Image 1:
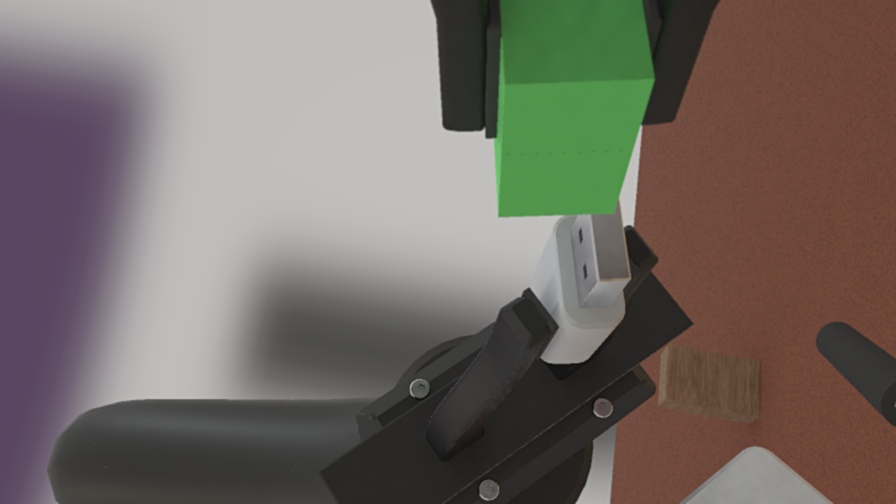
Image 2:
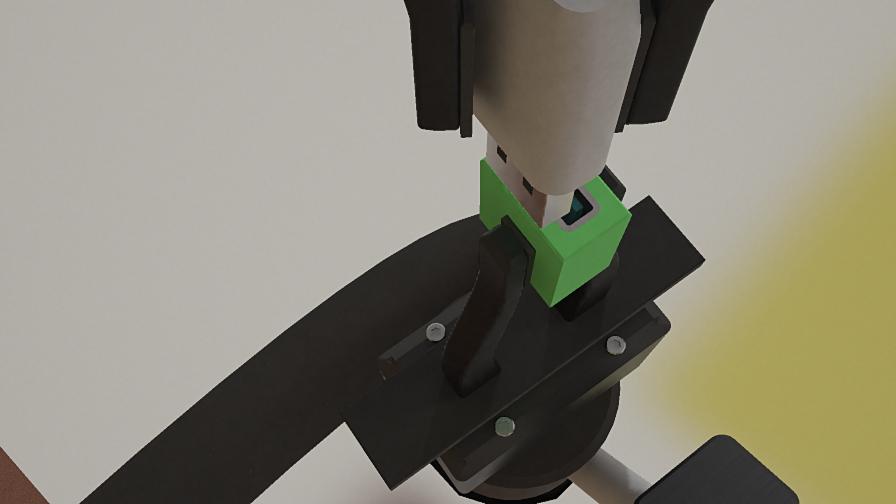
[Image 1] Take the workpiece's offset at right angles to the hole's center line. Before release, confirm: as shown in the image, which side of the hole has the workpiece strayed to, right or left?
Right
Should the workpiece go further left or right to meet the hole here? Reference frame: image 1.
left
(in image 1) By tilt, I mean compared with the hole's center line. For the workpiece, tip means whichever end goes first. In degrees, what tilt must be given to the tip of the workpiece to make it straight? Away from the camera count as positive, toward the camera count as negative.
+4°
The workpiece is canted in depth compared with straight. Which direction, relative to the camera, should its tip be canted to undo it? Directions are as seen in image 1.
Away from the camera
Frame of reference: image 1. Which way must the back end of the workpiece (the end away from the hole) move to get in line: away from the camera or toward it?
Toward it
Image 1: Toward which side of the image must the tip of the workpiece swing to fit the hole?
Left
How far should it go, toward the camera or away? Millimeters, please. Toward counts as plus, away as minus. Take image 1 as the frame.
-0.8 mm
